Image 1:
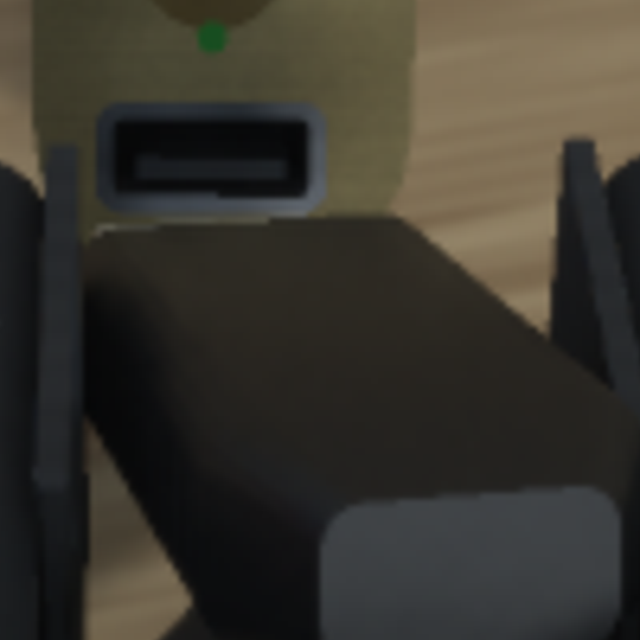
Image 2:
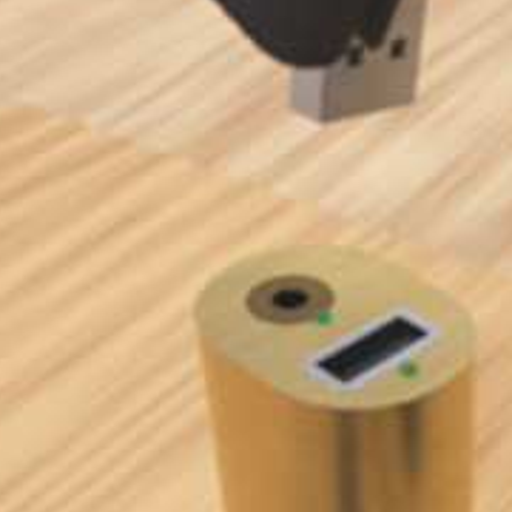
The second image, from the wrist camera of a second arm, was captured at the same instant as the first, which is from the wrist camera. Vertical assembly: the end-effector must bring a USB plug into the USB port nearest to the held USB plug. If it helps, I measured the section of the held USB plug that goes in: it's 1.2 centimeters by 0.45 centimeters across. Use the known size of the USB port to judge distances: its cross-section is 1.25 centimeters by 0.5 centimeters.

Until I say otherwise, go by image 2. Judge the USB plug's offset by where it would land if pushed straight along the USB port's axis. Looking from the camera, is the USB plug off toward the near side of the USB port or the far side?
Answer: Near side

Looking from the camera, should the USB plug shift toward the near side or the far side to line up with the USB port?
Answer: Far side

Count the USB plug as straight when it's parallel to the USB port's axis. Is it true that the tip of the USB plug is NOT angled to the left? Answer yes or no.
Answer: no

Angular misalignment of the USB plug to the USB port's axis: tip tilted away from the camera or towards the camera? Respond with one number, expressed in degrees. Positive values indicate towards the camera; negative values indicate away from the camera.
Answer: 7

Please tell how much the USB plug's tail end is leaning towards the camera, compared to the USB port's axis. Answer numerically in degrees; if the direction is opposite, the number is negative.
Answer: -7

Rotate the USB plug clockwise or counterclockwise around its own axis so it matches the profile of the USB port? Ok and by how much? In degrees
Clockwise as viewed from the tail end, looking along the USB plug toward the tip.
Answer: Clockwise, 1 degree
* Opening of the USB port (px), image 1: x=211, y=157
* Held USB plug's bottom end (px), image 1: x=201, y=259
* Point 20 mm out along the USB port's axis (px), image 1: x=218, y=228
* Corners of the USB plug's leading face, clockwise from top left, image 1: x=92, y=224, x=307, y=212, x=307, y=292, x=93, y=306
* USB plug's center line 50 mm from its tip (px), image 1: x=466, y=570
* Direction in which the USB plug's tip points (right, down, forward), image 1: [-0.20, -0.09, 0.98]
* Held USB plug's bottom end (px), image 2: x=352, y=107
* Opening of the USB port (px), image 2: x=373, y=349
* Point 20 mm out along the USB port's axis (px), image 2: x=364, y=176
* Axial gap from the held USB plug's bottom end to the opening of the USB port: 27.3 mm
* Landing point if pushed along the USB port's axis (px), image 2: x=365, y=353
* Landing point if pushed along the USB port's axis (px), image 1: x=194, y=157
